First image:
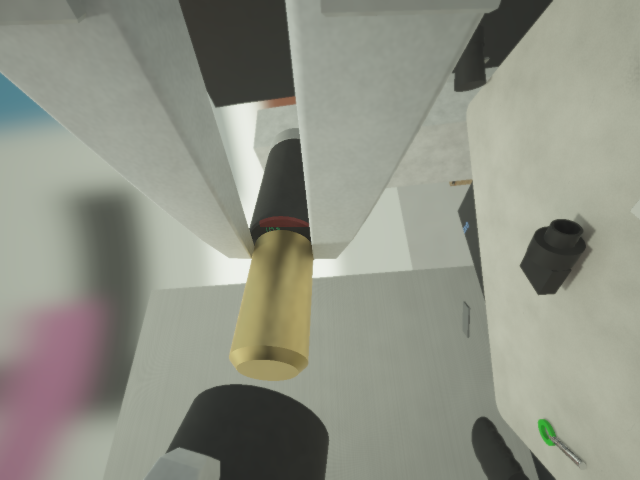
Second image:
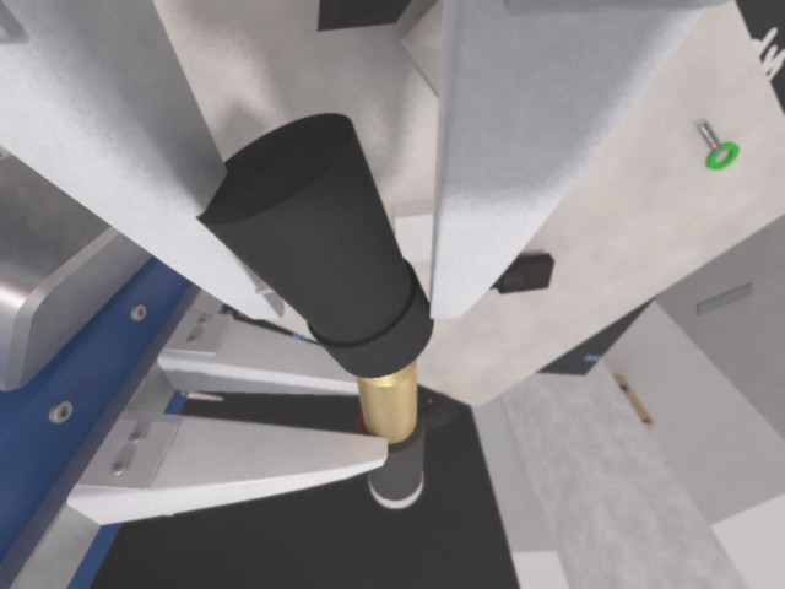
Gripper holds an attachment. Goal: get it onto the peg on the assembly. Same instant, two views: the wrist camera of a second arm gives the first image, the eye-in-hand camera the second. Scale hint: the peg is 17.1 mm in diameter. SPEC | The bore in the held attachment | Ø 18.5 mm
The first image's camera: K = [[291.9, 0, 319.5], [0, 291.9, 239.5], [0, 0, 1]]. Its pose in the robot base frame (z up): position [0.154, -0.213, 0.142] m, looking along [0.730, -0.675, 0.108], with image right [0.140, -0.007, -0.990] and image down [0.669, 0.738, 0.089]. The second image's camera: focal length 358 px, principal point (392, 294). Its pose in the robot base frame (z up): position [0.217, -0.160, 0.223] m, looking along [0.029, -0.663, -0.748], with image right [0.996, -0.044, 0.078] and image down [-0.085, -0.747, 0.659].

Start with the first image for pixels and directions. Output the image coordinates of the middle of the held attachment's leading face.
(259, 427)
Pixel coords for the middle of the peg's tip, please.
(267, 371)
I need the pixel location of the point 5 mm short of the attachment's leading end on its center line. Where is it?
(250, 457)
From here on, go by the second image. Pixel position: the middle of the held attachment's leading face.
(382, 329)
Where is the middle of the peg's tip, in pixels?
(384, 354)
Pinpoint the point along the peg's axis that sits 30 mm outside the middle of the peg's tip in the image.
(376, 265)
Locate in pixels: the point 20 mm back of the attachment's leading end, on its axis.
(346, 276)
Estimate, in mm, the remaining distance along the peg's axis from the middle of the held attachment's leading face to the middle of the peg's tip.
10.2 mm
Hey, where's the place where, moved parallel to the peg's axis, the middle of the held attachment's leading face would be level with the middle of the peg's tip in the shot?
(384, 354)
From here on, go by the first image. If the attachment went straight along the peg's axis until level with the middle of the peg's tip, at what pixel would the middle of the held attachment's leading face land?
(267, 371)
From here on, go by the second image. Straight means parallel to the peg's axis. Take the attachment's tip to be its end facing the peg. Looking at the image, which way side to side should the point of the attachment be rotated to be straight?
Left
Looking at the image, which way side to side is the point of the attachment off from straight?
Right
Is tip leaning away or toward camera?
away
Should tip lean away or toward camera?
toward
